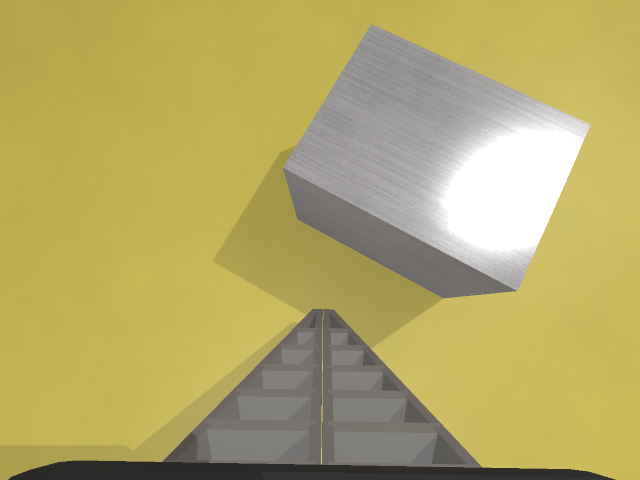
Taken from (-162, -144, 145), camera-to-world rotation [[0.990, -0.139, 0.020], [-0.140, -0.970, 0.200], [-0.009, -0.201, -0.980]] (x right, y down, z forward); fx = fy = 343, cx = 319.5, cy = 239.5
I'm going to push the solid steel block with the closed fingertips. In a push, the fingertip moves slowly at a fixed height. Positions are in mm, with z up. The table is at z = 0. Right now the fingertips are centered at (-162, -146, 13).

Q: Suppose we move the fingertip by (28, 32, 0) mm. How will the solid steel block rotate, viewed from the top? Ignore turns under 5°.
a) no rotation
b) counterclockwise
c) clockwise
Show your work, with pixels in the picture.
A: The push goes from (323, 315) to (381, 224).
In the picture, it goes mostly up.
The center of mass is at (413, 181). Projected to the push's height, it's at (403, 195).
The push's line passes through the center of mass.
Pushing up, through the center of mass, slides it with almost no turn.
Answer: a
